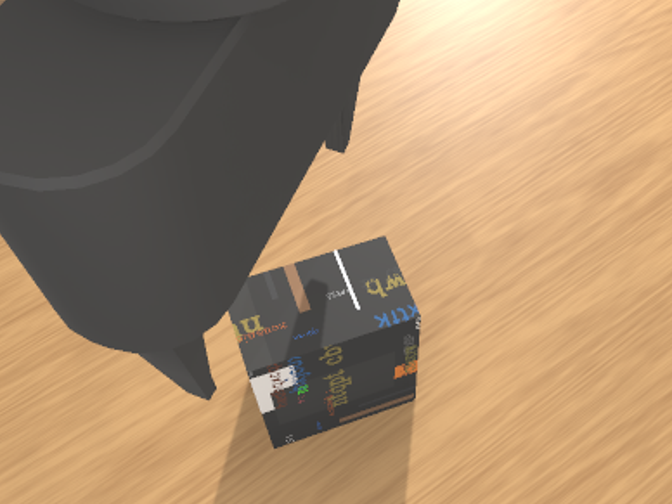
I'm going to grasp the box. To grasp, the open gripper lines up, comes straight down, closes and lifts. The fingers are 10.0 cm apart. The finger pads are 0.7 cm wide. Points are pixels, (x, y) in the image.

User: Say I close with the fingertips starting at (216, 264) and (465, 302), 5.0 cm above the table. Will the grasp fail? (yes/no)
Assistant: yes
